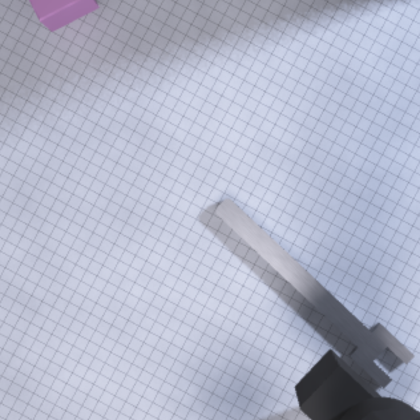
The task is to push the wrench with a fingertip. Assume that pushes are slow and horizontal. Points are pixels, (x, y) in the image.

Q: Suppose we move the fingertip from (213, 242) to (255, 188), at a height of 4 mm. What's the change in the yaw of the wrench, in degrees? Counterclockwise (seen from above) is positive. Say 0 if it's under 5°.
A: -18
